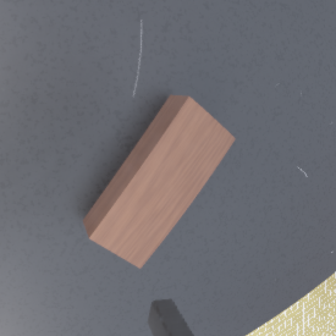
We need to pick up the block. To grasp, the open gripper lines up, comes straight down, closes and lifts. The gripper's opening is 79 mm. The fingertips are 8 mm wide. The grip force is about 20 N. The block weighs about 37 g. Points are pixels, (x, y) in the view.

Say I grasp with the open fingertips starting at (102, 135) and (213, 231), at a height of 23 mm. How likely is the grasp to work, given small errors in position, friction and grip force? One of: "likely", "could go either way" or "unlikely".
could go either way
